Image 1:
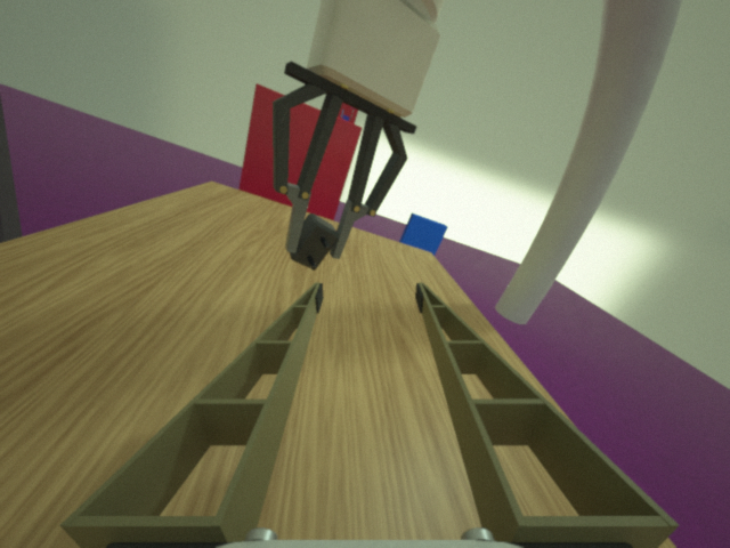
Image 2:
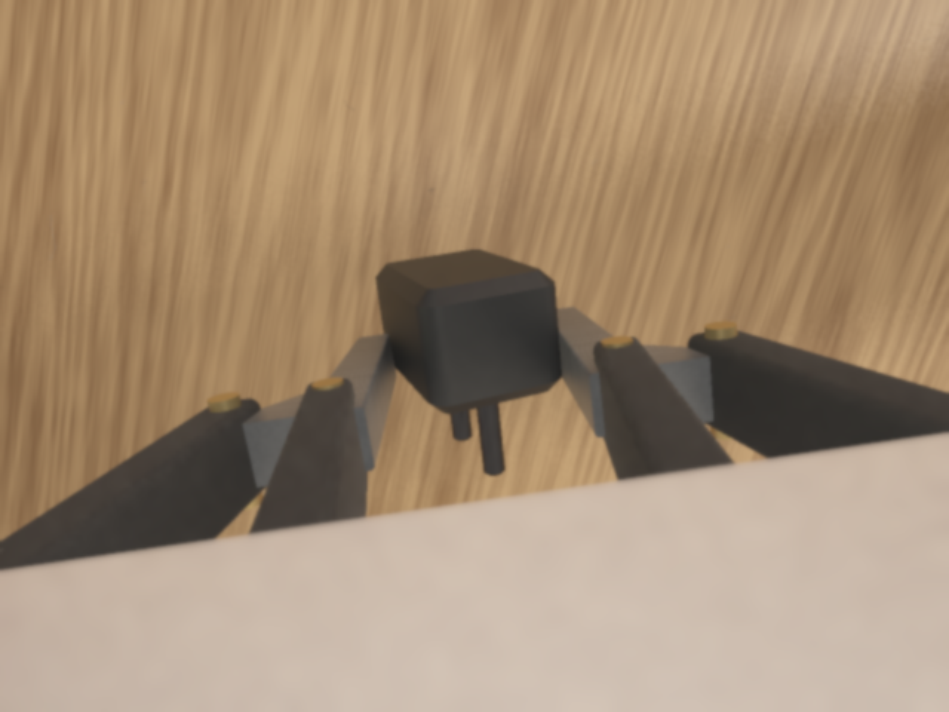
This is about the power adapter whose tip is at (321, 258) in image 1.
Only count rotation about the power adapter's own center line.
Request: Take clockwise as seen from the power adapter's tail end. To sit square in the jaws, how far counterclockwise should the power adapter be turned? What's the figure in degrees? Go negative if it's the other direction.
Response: -17.2
